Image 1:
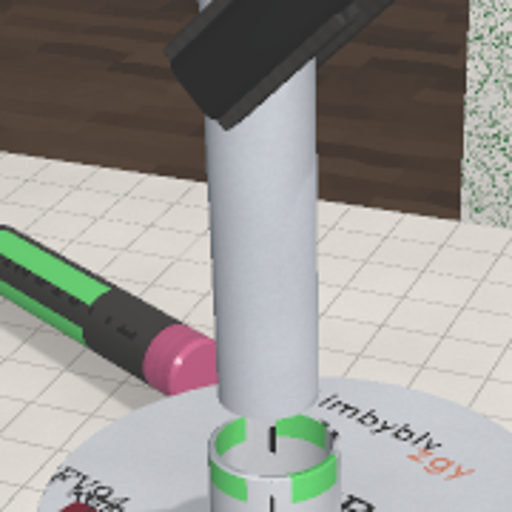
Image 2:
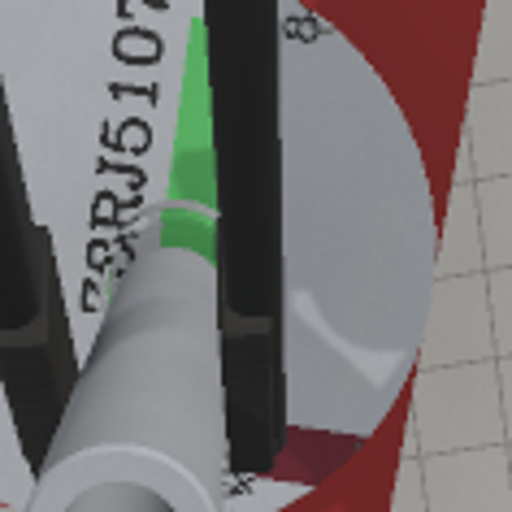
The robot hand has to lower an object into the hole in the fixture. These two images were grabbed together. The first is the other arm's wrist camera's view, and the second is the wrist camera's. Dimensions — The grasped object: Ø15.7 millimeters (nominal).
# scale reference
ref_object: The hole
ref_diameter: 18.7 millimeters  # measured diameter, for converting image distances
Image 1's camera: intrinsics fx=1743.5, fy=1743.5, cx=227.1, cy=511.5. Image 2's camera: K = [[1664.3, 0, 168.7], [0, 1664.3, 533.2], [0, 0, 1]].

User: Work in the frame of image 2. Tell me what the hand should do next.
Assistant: It's lined up and straight, so guide it straight in.

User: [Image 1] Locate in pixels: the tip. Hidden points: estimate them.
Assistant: [268, 393]

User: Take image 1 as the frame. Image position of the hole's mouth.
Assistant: [274, 442]

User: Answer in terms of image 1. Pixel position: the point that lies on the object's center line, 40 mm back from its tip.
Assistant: [260, 149]

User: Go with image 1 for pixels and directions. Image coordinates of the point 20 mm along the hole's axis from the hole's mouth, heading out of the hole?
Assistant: [271, 330]

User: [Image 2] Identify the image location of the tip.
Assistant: [171, 305]

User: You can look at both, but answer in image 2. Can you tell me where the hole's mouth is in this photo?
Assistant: [173, 288]

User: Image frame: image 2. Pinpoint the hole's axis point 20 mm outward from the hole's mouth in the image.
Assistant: [167, 314]

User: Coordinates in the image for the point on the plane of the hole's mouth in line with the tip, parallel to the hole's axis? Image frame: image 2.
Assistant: [173, 294]

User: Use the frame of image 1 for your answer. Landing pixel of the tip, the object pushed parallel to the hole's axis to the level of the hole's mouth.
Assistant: [269, 441]

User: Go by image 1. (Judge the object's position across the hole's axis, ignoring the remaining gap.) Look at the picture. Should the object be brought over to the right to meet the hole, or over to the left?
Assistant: right

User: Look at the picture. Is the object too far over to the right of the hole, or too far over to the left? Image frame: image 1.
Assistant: left
